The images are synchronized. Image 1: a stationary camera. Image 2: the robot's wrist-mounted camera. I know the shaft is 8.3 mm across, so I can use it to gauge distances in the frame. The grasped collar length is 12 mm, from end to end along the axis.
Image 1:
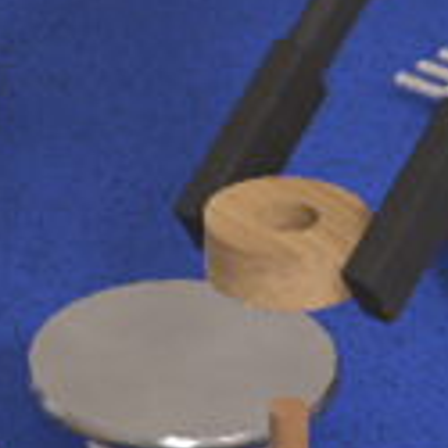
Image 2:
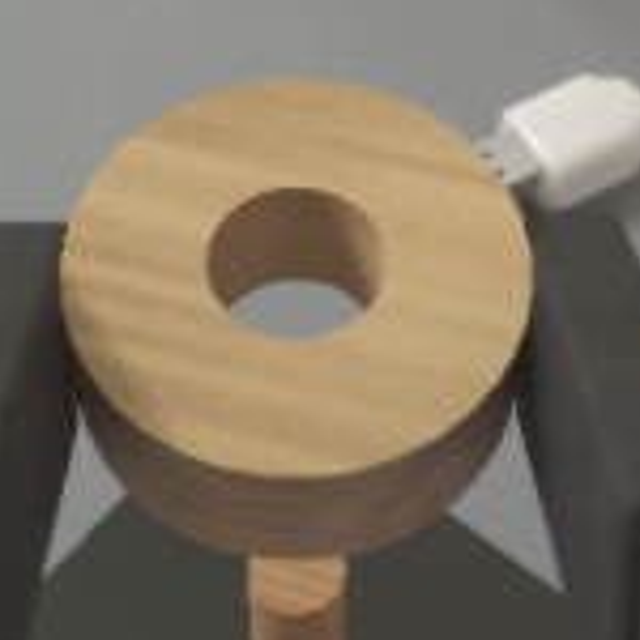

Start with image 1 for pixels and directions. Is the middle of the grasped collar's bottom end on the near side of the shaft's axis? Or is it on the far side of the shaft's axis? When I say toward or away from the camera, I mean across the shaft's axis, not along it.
near side
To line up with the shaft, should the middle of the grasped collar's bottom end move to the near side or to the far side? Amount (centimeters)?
far side, 0.07 cm
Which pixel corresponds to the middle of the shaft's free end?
[288, 407]
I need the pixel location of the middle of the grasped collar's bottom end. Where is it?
[287, 269]
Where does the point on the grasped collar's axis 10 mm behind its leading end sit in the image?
[287, 225]
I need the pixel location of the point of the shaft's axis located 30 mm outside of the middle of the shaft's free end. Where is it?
[290, 280]
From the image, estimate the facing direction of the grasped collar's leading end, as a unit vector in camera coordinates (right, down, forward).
[-0.07, 0.77, 0.63]
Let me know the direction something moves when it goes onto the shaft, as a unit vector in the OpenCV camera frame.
[-0.08, 0.77, 0.63]
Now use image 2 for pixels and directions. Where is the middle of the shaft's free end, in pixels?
[296, 567]
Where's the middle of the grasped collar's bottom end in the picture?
[296, 352]
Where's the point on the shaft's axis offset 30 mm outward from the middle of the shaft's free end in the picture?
[293, 384]
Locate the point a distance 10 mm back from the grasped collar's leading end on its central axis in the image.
[296, 275]
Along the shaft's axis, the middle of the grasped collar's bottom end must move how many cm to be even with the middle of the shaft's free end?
3.28 cm
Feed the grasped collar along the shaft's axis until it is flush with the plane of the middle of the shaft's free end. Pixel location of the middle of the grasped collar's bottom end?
[299, 556]
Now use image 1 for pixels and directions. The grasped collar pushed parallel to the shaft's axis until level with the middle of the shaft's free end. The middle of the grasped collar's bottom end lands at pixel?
[284, 409]
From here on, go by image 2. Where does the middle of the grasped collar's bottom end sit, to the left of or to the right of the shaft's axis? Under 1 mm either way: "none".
none
